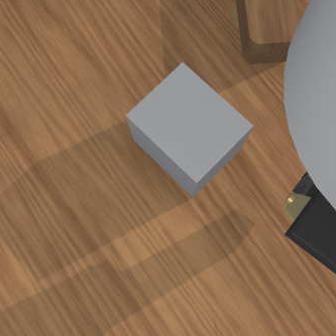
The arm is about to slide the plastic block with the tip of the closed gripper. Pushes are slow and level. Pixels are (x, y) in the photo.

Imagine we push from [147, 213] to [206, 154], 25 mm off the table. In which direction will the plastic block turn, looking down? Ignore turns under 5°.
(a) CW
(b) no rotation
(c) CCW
c
